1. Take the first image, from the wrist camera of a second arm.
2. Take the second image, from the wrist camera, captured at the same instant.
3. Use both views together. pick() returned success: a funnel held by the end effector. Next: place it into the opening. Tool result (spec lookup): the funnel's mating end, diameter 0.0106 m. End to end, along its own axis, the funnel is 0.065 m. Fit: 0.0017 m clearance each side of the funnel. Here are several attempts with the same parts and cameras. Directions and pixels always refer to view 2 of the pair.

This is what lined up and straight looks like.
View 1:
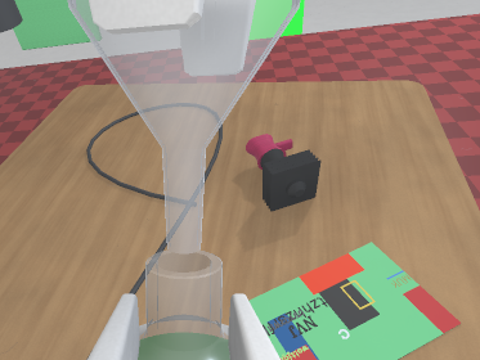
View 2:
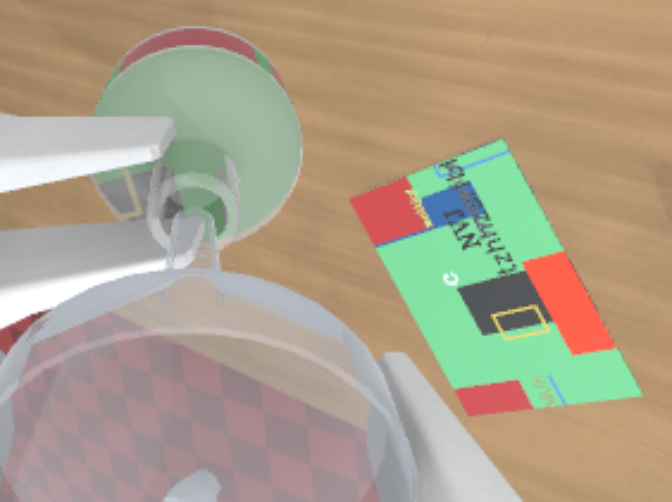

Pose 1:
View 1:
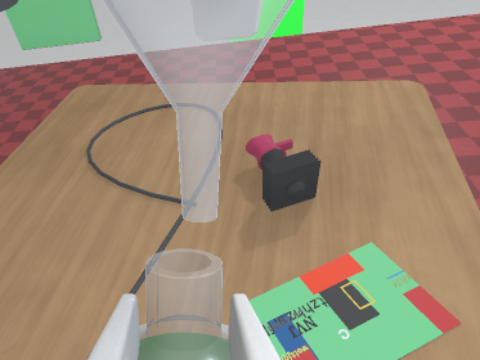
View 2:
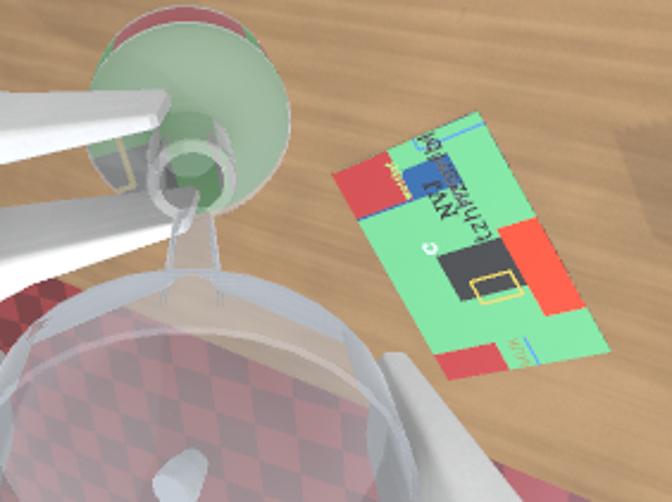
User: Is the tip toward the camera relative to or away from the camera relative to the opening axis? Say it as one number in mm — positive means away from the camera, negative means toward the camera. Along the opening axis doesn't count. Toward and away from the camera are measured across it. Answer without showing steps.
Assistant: 4.0

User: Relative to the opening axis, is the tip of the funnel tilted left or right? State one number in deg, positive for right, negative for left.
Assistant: 3
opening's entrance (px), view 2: (192, 182)
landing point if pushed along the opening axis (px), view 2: (191, 199)

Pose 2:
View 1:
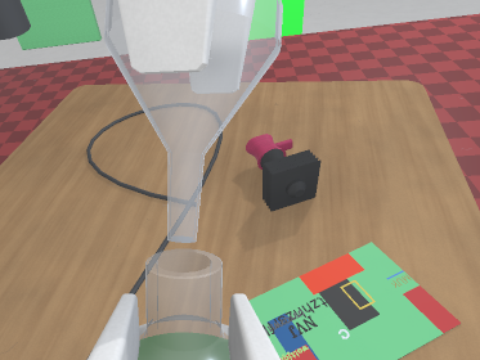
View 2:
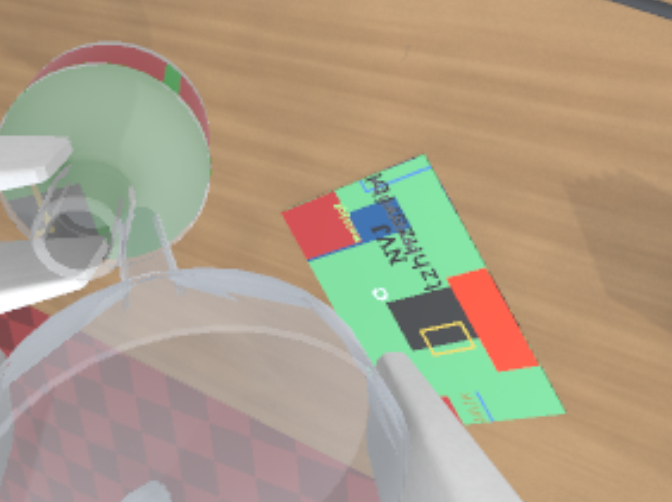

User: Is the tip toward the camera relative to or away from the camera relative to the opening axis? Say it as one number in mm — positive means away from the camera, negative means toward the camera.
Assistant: -7.3

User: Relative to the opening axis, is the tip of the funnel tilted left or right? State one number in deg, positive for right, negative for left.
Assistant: -10
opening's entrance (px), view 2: (78, 240)
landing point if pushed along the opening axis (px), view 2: (140, 222)

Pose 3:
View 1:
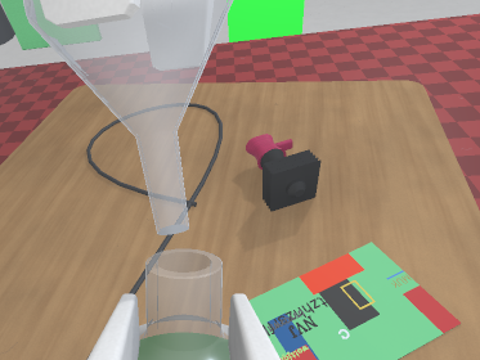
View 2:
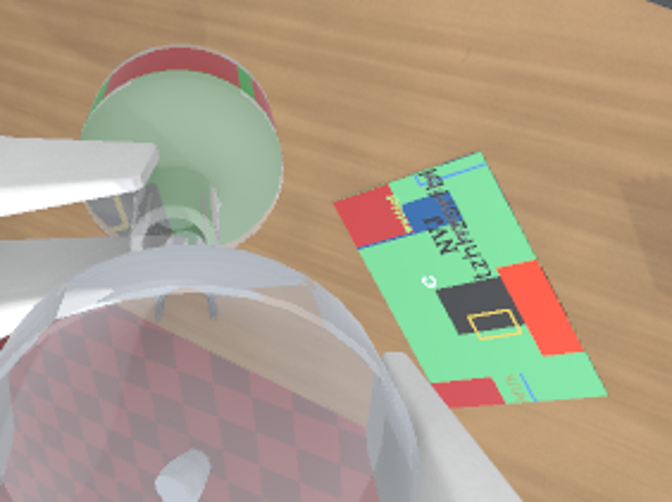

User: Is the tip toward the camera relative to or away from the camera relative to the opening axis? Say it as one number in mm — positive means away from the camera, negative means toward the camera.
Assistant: -3.7

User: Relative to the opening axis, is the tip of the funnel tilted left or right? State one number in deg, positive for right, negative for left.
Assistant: -1
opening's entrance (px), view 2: (174, 245)
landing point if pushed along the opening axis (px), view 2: (185, 231)

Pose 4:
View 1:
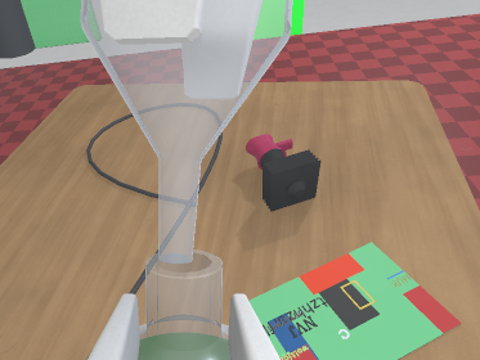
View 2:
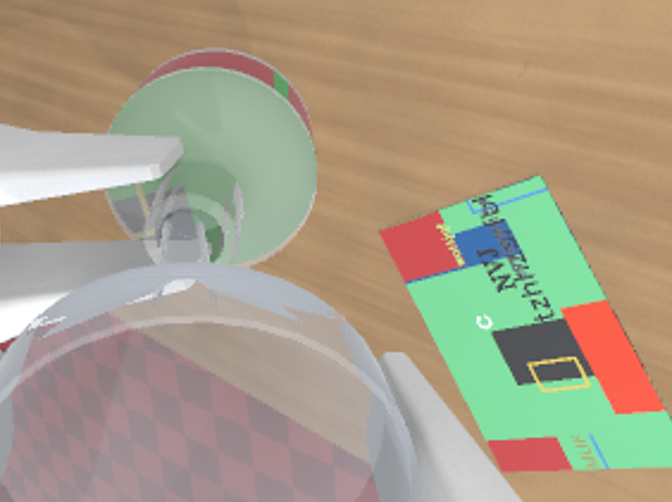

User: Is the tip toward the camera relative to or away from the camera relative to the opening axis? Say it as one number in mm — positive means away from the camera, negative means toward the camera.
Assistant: -1.5

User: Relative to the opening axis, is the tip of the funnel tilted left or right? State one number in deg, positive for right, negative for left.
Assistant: -8
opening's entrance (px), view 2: (190, 238)
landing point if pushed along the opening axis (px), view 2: (183, 230)
